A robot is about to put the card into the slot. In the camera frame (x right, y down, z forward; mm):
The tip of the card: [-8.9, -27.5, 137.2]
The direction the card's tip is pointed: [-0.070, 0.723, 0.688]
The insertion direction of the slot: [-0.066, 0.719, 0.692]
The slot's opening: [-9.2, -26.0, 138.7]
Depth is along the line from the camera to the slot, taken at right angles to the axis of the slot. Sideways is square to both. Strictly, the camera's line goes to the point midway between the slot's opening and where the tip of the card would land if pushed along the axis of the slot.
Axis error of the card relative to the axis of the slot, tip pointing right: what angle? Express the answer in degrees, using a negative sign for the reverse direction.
0

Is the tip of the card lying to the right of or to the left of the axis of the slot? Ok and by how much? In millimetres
right, 0.2 mm

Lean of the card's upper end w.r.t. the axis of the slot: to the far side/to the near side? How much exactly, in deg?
0 degrees
